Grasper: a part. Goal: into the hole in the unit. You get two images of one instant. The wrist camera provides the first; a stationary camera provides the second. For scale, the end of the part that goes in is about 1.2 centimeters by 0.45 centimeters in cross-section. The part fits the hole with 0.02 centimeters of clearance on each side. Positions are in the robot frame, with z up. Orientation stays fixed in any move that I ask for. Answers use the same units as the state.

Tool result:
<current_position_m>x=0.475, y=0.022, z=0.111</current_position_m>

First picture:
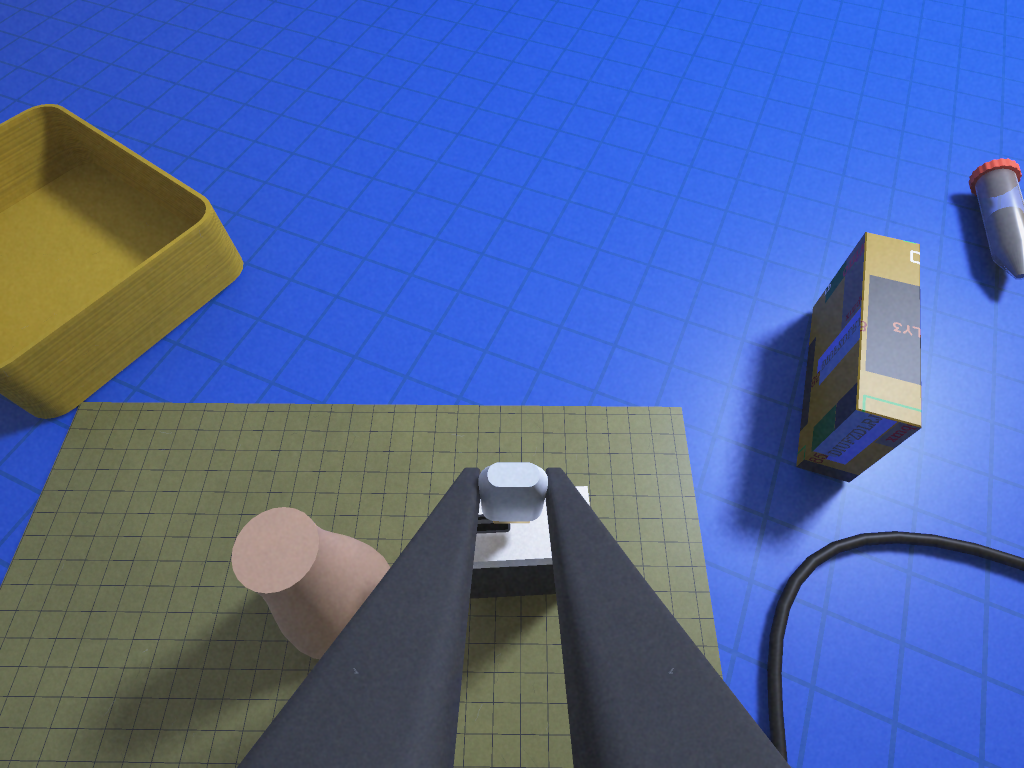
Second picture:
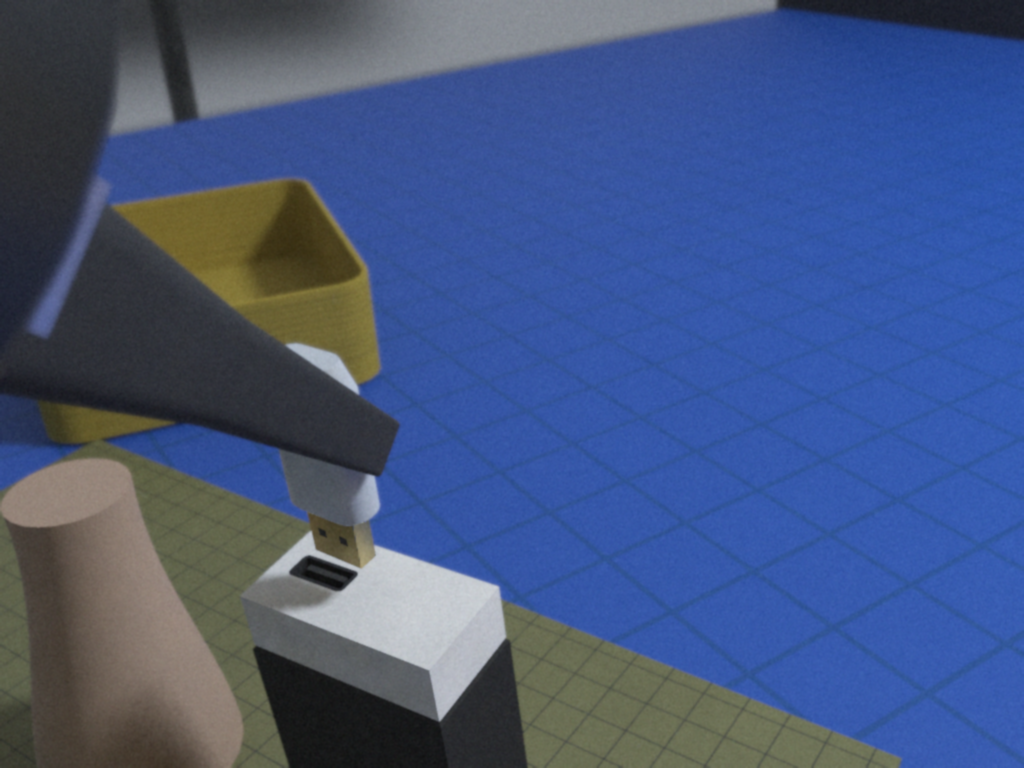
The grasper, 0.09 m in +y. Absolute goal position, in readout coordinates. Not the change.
x=0.475, y=0.112, z=0.111
